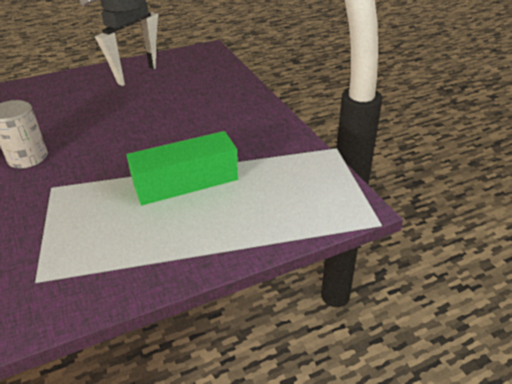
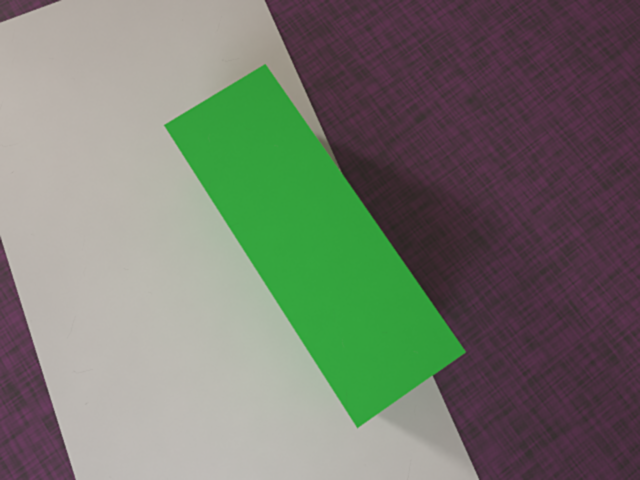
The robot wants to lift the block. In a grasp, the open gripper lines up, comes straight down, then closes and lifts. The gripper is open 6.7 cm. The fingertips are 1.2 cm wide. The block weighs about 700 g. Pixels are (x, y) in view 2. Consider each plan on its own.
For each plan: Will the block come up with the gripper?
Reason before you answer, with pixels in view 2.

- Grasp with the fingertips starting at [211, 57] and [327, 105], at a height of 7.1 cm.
Way in: clear.
Between the pads: nothing. They close 0.3 cm short of it.
Answer: No.

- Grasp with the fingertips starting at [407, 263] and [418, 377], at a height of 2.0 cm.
Way in: clear.
The fingers overlap it by 4.9 cm from their tips.
They meet a corner or a slope.
That's too steep for friction to hold.
Answer: No.
